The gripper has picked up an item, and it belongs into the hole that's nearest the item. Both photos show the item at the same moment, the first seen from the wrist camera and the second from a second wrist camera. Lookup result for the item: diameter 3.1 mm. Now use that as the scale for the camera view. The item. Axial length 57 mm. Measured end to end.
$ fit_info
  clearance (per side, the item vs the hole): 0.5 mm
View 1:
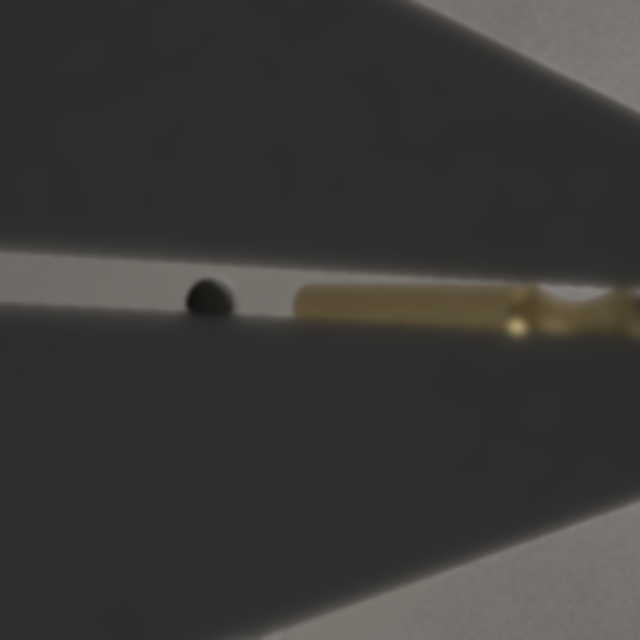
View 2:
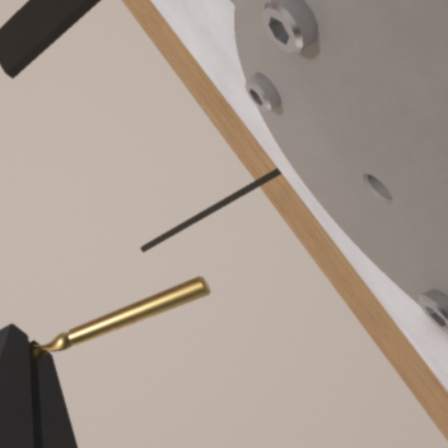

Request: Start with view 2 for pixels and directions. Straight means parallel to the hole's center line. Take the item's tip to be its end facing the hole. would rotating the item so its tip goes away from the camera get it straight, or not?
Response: yes
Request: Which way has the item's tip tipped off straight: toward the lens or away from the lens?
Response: Toward the lens, by 6°.
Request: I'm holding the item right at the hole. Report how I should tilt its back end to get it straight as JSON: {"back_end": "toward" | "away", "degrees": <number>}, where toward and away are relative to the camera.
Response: {"back_end": "toward", "degrees": 6}
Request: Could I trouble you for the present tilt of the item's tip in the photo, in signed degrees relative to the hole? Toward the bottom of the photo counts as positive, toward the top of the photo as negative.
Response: +5°
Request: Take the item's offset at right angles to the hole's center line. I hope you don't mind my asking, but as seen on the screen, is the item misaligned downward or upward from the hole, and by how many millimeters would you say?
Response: Downward, 1 mm
